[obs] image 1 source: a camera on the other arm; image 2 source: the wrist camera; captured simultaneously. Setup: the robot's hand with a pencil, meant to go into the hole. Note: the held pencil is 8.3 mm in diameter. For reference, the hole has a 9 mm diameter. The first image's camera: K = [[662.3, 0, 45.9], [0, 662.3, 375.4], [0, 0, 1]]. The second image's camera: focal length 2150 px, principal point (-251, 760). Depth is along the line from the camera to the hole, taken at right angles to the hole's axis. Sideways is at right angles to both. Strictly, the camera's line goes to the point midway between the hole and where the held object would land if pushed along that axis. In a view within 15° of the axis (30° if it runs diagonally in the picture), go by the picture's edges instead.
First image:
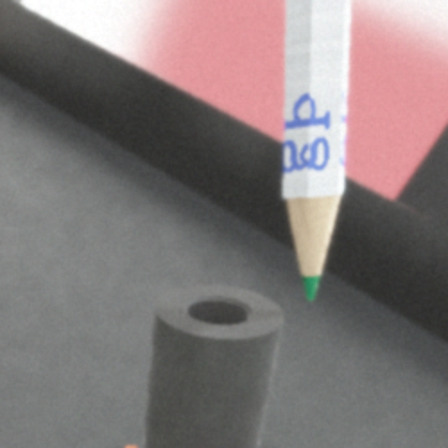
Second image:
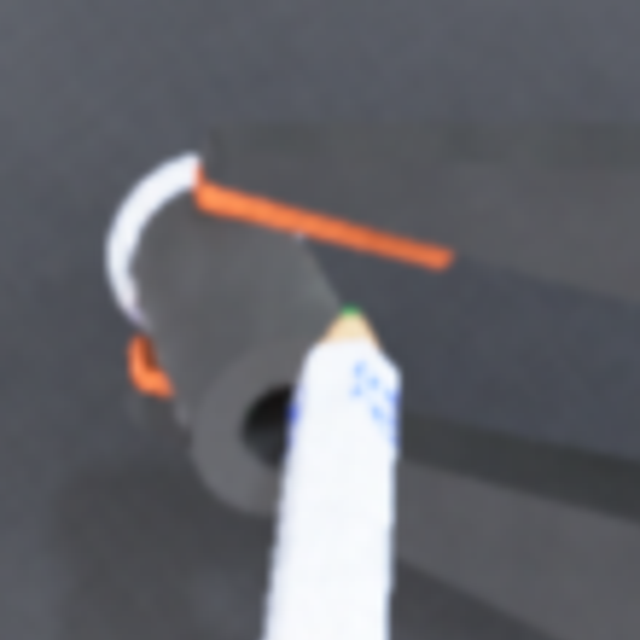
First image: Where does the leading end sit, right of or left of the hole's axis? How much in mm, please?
right, 12.6 mm

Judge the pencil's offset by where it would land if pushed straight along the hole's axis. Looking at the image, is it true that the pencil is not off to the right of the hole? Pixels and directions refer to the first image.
No

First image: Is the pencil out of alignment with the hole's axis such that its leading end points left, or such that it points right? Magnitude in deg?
right, 9 degrees

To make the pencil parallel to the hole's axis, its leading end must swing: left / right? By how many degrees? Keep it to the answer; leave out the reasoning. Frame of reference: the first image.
left, 9 degrees

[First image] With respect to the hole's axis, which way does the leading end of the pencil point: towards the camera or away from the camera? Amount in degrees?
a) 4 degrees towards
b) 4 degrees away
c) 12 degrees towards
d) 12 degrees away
c
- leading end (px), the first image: (310, 299)
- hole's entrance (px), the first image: (218, 309)
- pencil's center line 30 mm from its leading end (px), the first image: (315, 78)
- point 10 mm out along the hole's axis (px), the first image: (226, 245)
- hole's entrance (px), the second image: (290, 429)
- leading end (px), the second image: (351, 311)
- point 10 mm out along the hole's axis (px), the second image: (312, 478)
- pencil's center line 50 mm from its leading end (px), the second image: (327, 592)
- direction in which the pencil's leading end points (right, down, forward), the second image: [0.25, -0.58, 0.78]
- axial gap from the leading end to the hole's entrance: 1.7 mm
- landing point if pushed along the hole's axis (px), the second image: (347, 304)
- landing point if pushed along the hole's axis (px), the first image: (308, 310)

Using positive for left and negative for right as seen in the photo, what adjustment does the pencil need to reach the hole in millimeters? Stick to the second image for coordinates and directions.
+9.7 mm

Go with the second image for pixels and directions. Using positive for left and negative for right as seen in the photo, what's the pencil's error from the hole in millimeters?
-9.7 mm
